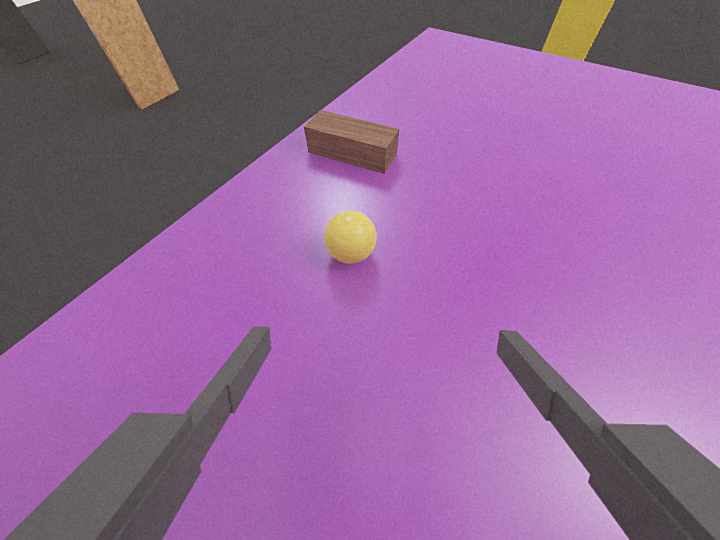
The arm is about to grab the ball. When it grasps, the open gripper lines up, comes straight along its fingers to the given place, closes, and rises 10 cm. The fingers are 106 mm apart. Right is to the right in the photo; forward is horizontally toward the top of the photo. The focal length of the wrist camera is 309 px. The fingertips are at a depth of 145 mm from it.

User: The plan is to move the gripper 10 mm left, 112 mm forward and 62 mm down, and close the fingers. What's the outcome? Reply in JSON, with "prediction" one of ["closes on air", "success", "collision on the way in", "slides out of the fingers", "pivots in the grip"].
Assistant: {"prediction": "success"}

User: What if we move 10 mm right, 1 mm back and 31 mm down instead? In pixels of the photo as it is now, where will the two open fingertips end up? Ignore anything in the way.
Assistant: (302, 360) and (496, 364)

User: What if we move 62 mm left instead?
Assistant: (141, 338) and (364, 342)
